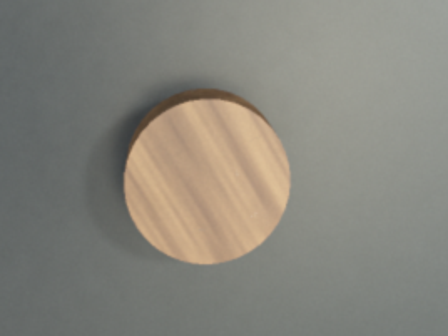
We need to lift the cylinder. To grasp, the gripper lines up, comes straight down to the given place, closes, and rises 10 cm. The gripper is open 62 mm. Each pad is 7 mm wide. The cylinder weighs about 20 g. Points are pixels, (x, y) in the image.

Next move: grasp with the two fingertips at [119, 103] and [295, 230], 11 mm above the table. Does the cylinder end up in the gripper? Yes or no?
Yes
